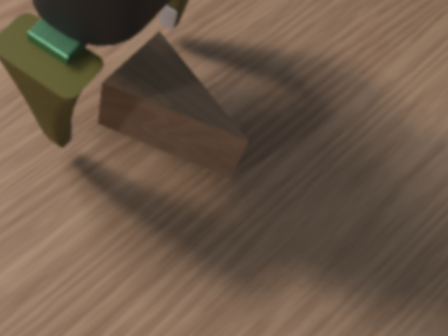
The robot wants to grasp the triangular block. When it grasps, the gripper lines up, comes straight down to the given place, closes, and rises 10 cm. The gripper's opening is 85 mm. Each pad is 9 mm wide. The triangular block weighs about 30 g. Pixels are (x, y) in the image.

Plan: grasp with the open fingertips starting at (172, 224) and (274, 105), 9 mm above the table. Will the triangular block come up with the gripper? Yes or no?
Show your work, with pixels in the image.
Way in: clear.
The fingers overlap it by 27 mm from their tips.
Width at the pads: 5 mm
Once gripped, the pads press on it about 15° from head-on.
Weight: about 30 g
Center of mass: (163, 104), 39 mm horizontally from the middle of where it's gripped
The pads can hold that.
Answer: Yes
